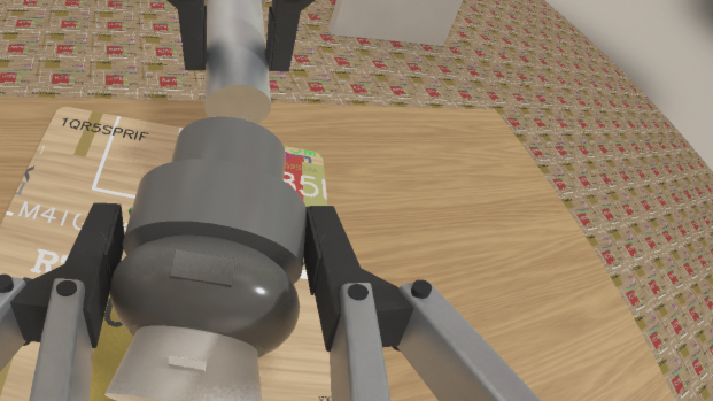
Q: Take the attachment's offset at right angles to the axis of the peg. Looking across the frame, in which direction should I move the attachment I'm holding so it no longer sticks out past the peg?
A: To the right.

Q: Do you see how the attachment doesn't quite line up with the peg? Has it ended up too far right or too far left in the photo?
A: It's ended up too far left.

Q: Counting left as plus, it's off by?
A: 2.7 mm

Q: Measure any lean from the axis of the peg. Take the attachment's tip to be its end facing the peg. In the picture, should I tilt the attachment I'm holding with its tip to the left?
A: Yes

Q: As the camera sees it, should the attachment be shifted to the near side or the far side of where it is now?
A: the far side

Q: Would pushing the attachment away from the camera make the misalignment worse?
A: No

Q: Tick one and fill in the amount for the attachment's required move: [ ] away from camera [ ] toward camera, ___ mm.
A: Away from camera, 14.2 mm
